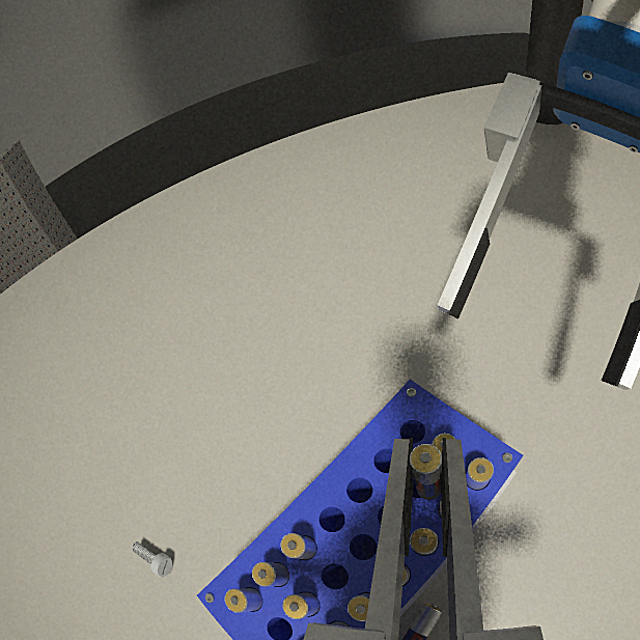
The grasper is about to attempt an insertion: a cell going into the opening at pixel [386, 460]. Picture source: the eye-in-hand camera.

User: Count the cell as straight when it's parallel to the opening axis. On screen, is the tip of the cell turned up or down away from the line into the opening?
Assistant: down
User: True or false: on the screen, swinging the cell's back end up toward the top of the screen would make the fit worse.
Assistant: True
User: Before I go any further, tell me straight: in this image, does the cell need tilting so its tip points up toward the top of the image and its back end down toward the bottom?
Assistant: Yes
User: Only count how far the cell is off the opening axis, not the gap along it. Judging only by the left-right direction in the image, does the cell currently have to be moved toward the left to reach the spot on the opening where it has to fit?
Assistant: Yes
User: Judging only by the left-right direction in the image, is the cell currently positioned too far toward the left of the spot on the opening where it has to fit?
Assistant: No
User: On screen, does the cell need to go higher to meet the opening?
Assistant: Yes
